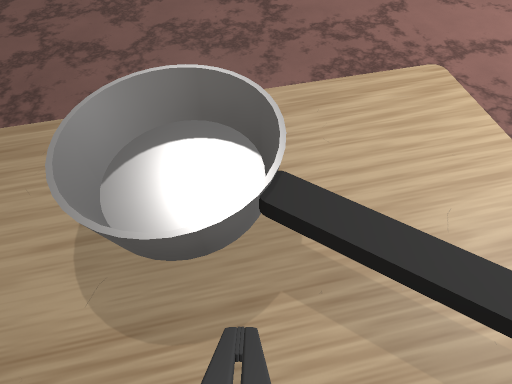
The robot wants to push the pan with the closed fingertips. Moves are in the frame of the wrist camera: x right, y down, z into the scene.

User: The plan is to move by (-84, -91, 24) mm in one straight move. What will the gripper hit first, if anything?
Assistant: The pan

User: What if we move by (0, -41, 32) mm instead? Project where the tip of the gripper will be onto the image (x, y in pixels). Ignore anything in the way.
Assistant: (243, 233)

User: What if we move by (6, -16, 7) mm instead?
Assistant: (254, 290)
